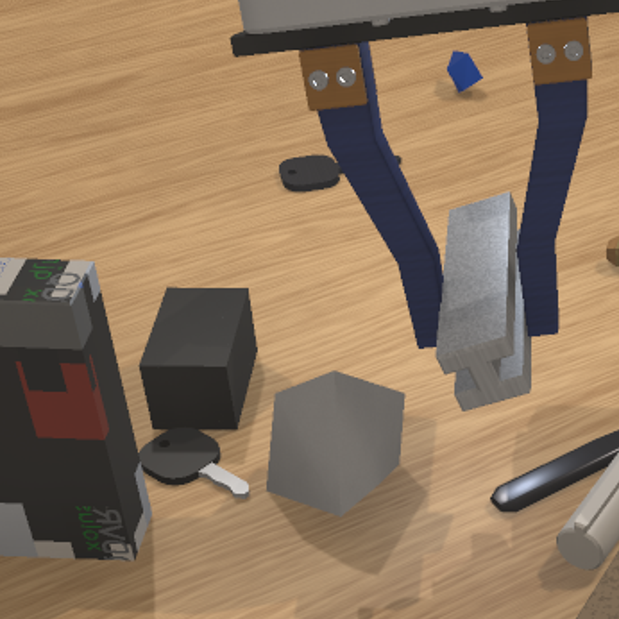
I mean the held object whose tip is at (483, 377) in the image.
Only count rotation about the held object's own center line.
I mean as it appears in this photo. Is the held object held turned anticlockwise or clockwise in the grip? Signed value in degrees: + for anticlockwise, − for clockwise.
12

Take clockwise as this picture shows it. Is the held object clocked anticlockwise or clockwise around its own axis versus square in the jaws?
anticlockwise

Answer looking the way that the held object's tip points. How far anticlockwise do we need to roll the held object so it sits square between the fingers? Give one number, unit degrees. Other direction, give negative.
12

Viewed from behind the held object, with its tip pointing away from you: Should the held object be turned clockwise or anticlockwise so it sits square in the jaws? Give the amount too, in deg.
anticlockwise, 12°
